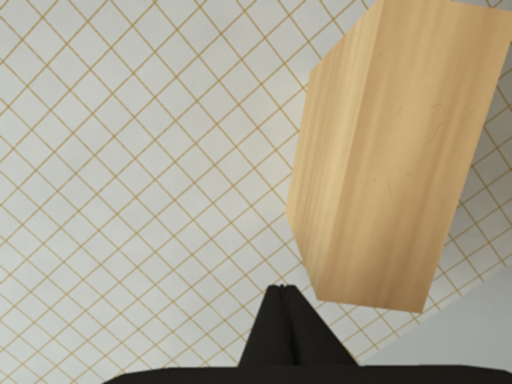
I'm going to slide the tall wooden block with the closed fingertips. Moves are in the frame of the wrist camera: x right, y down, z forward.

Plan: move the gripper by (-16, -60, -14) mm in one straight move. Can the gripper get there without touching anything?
No

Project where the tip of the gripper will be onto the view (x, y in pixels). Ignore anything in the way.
(248, 170)

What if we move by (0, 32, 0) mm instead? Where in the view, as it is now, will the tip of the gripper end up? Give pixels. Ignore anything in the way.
(281, 362)

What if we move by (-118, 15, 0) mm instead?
(40, 326)

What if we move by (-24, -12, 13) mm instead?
(234, 263)

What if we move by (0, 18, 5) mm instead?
(280, 327)

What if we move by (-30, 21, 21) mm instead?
(225, 318)

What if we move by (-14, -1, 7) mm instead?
(253, 288)
